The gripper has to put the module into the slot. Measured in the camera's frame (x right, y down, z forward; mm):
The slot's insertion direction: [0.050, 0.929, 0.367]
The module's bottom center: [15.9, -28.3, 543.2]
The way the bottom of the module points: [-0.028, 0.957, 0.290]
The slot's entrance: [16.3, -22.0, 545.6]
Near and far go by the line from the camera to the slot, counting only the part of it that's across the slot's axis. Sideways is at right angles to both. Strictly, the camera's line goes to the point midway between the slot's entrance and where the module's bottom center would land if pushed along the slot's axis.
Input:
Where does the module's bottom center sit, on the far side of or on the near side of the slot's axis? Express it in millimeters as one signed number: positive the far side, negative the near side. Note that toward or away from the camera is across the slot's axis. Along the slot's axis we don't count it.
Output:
0.0

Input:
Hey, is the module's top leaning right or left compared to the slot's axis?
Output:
right

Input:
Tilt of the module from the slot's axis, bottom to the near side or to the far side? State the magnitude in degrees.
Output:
5° to the near side
